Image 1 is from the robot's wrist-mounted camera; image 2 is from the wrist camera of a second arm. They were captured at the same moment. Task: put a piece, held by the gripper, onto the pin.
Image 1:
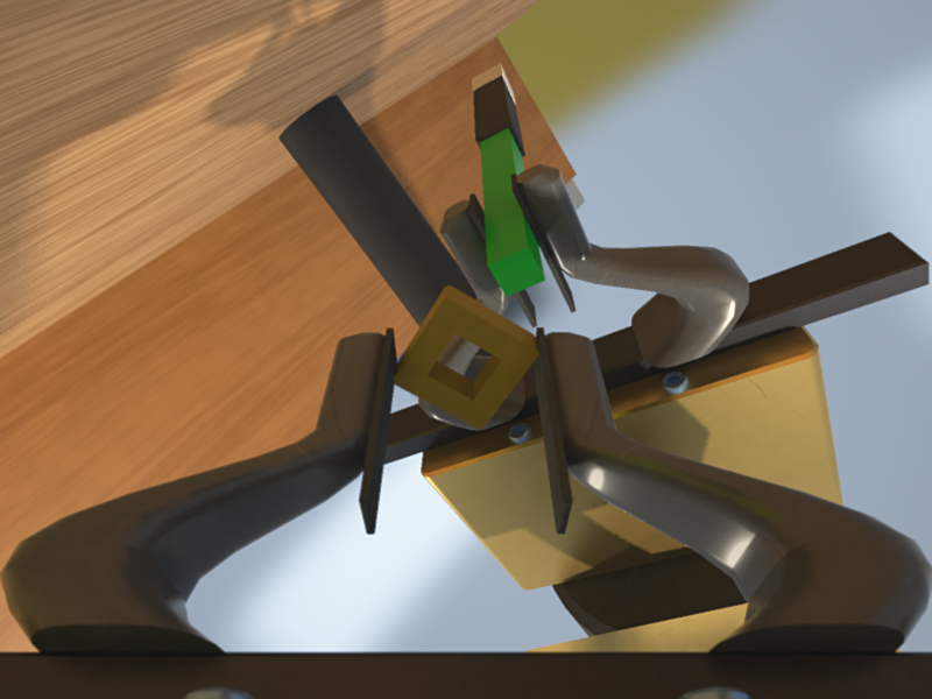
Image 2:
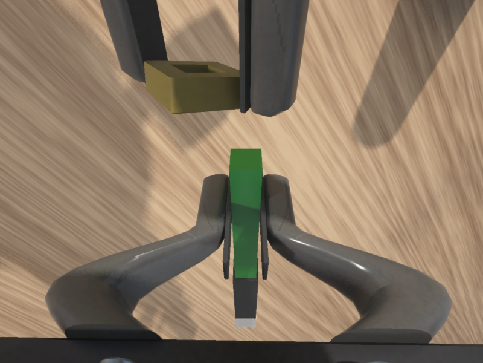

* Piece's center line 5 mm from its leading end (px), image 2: (197, 71)
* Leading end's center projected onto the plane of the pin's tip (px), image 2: (204, 157)
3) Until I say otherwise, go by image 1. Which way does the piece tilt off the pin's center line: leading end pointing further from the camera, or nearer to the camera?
Further
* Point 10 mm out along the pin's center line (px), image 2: (246, 120)
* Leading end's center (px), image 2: (197, 99)
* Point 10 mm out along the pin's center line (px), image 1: (521, 310)
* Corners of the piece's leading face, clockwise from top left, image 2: (145, 91), (215, 88), (252, 108), (171, 115)
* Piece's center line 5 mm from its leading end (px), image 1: (464, 365)
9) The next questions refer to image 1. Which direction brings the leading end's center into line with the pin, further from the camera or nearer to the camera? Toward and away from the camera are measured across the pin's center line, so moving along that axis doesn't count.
Nearer
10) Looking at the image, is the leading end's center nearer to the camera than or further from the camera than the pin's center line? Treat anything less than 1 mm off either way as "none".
Further
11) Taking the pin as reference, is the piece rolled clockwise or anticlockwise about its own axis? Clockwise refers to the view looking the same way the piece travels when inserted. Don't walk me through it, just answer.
Anticlockwise
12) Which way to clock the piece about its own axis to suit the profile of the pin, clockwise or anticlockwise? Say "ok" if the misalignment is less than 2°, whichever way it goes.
Clockwise
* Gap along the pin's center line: 14.5 mm
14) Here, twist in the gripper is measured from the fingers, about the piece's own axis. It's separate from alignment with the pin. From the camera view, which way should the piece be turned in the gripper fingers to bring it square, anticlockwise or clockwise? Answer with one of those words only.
anticlockwise
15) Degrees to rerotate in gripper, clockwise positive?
-32°
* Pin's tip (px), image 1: (516, 272)
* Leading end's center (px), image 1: (465, 350)
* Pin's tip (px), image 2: (245, 158)
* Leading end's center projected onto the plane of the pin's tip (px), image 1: (465, 292)
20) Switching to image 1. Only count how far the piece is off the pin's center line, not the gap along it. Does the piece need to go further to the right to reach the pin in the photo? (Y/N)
Y
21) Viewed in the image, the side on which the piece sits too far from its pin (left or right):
Left
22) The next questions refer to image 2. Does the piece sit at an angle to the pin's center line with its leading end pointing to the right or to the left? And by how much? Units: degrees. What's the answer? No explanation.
Left, 7°
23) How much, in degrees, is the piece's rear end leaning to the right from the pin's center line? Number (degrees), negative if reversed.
+7
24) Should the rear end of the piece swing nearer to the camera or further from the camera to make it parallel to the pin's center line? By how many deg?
Nearer, 15°
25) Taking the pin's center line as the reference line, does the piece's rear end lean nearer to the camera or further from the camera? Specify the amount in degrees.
Further, 15°
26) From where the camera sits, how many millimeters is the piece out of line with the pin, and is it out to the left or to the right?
9.3 mm, to the left
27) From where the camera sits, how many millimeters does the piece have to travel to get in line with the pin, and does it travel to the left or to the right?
9.3 mm, to the right
